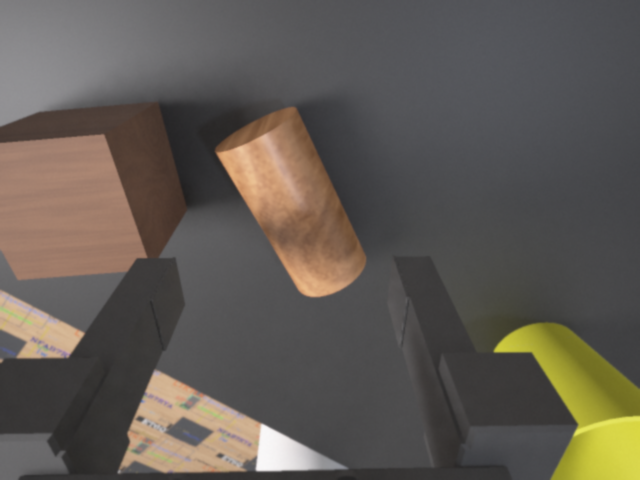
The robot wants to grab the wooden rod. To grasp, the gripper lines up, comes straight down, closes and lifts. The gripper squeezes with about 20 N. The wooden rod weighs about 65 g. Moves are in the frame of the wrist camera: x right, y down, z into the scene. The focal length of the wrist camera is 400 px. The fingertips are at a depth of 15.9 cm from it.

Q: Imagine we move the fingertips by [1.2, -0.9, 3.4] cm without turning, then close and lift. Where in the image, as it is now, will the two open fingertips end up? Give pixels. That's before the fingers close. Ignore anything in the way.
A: [229, 254] and [401, 253]

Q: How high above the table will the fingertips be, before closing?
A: 3.6 cm

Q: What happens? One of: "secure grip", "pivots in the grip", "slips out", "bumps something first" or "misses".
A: slips out
